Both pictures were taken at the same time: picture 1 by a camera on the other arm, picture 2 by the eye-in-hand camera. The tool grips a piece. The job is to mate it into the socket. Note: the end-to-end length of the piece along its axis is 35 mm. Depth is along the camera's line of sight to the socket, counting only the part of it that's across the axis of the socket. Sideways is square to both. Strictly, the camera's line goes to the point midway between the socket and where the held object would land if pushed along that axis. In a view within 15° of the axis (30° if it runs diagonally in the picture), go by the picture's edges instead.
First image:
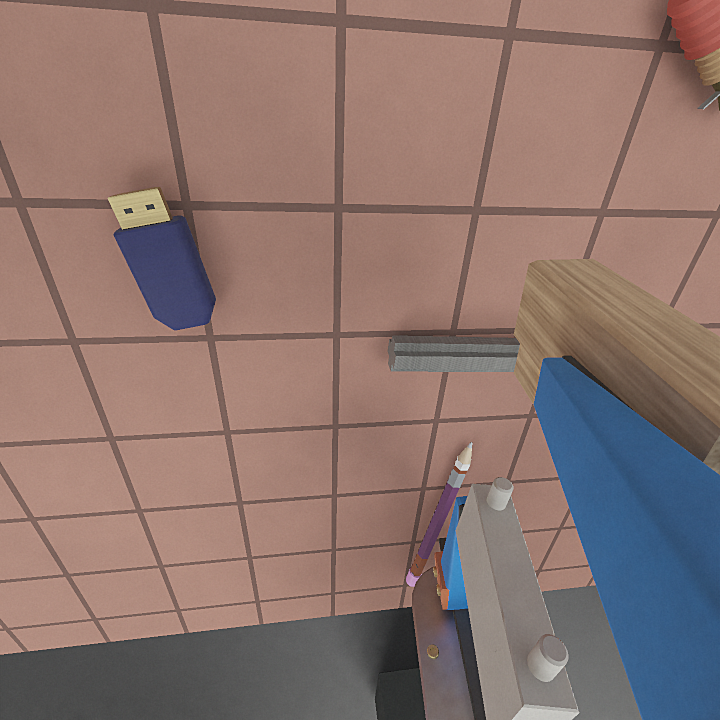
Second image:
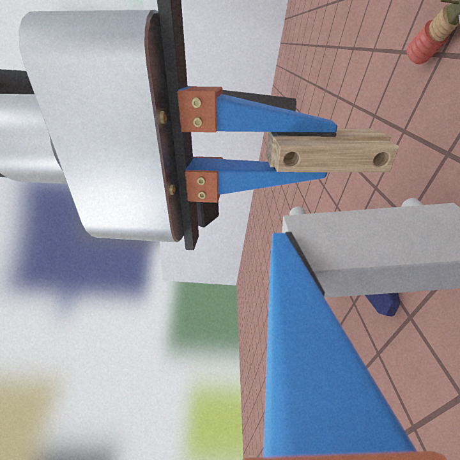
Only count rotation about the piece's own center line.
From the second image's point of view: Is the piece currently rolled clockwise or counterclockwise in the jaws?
counterclockwise

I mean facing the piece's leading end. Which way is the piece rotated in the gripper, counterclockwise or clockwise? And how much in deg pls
4° clockwise

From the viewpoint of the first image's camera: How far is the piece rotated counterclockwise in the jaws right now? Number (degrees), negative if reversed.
-4

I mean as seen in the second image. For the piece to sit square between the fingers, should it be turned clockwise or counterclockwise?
clockwise
